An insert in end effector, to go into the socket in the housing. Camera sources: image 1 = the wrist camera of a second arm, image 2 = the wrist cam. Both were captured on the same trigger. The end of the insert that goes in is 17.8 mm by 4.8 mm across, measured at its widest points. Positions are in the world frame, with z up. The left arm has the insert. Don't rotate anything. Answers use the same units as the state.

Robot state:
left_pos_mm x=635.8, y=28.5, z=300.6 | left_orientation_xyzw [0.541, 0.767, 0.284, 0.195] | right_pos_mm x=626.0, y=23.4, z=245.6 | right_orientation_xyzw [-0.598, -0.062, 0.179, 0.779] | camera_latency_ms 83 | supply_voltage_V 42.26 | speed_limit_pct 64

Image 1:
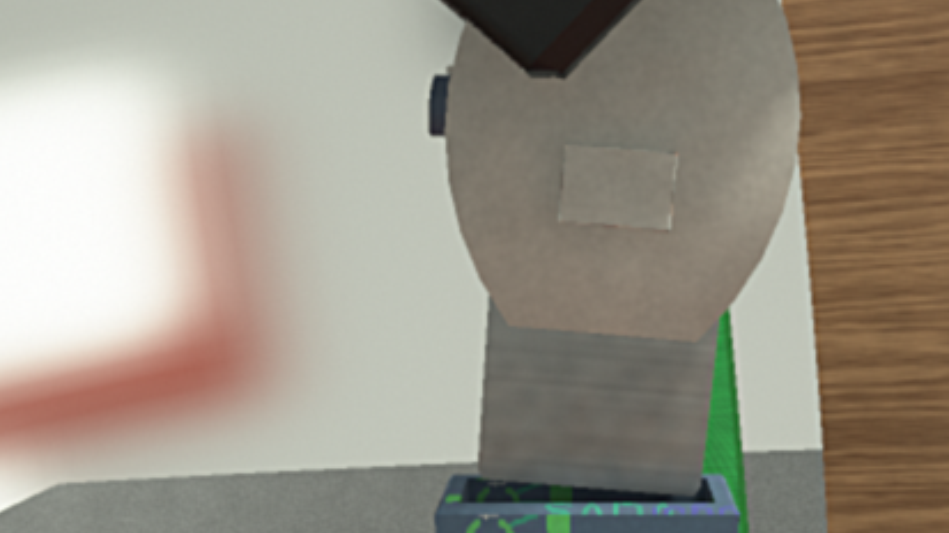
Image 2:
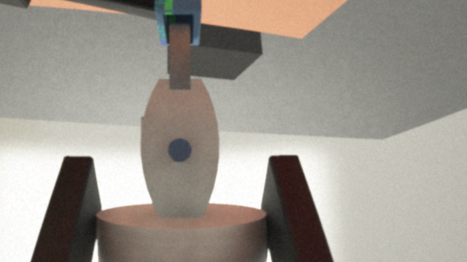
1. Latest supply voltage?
42.26 V
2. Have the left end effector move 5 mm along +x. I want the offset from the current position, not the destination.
x=5.0, y=0.0, z=0.0
